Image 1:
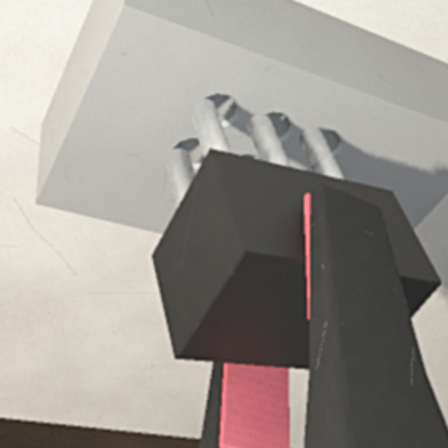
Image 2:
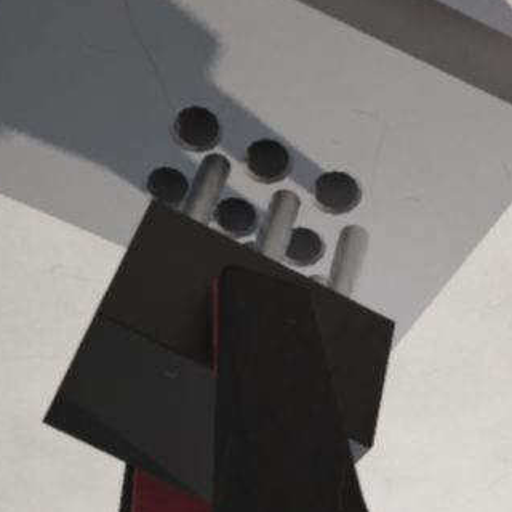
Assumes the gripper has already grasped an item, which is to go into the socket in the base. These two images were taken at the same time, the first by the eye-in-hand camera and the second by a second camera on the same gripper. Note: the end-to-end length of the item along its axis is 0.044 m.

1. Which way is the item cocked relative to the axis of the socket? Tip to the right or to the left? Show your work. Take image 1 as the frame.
Tip at [245, 147]
30 mm back along its center line: [287, 258]
If it were straight, that would be at [265, 266]
The difference has a component of 22.8 px to the right
At about 5.86 px/mm, that's 22.8 / 5.86 = 3.9 mm
Its tail end leans asin(3.9 / 30) = 7° that way, so its tip points to the left
Answer: Left
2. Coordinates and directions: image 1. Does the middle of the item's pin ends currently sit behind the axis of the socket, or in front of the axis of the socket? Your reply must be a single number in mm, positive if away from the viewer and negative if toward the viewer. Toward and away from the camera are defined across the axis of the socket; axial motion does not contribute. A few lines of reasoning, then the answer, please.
Image 1: tip at [245, 147], socket at [259, 149]
Image 2: tip at [269, 227], socket at [250, 189]
Let g be the gap along the axis, d the offset away from image 1's camera, and s the offset to the right in image 1
s ≈ -2.7 mm
In image 1 it looks -0.8 mm out along the axis: 0.69 g + 0.73 d + 0.01 s = -0.8
In image 2 it looks 5.3 mm out along the axis: 0.55 g - 0.79 d + 0.27 s = 5.3
Solving: g = 4.0 mm, d = -4.8 mm
Answer: -4.8
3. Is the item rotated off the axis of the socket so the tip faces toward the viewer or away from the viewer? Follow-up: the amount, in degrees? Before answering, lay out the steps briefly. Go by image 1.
If it were straight, the item would be seen about 43° from end-on
It's seen about 42° from end-on
Its tail end leans 43 - 42 = 1° toward the viewer, so its tip points away from the viewer
Answer: Away, 1°
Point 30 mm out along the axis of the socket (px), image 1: [280, 263]
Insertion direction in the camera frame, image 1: [-0.14, -0.75, 0.64]
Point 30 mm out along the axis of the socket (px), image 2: [227, 310]
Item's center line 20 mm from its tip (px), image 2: [240, 311]
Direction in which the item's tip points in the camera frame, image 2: [0.27, -0.67, 0.69]
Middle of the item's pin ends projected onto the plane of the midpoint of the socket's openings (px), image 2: [271, 213]
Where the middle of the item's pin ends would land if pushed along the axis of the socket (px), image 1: [242, 134]
